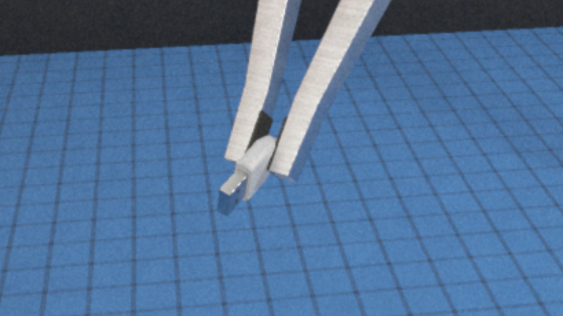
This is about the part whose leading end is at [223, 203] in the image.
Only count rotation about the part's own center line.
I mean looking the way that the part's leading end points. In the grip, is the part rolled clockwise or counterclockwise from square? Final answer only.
Counterclockwise
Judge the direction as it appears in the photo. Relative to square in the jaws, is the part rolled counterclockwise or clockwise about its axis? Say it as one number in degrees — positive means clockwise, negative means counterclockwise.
+16
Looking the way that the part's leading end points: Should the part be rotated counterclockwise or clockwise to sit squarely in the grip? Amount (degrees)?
Clockwise, 16°
